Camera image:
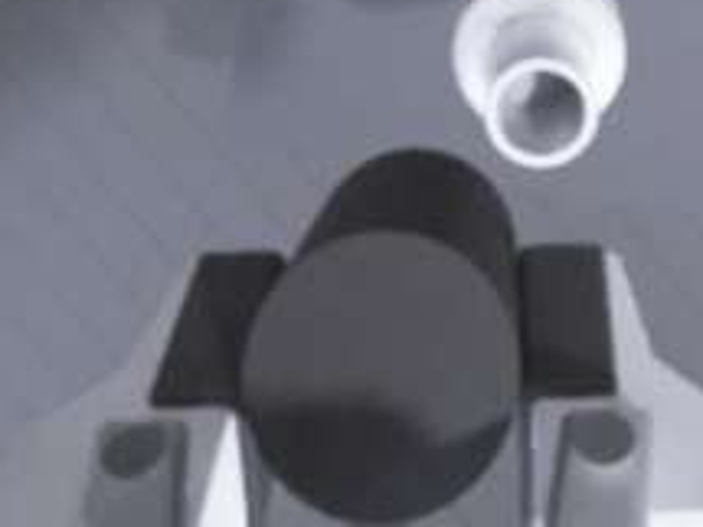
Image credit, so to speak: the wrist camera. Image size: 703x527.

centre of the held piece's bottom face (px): (414, 254)
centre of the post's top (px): (541, 113)
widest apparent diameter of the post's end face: 113 px
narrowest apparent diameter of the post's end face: 107 px
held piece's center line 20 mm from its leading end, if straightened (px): (392, 384)
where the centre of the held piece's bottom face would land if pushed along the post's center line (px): (438, 110)
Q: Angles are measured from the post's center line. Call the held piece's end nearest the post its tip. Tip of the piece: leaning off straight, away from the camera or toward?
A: Away
